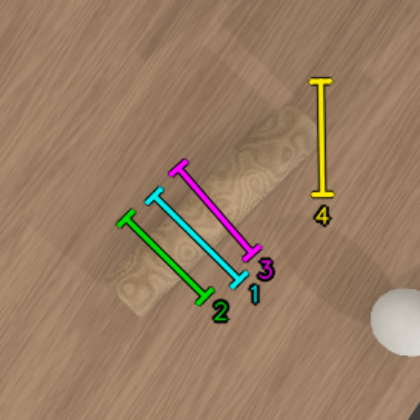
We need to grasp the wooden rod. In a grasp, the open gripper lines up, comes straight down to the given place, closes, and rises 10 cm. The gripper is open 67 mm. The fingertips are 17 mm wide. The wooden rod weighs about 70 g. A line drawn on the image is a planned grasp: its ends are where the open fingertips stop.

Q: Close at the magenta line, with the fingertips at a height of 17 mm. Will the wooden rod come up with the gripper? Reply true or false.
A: true
